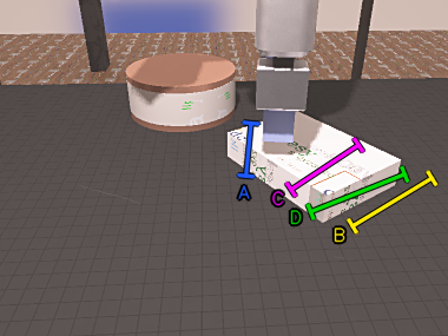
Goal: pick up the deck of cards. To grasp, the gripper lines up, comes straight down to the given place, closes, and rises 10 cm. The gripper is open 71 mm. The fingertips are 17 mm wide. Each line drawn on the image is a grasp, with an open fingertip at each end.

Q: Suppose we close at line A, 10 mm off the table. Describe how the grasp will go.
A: It slips out as the fingers close.
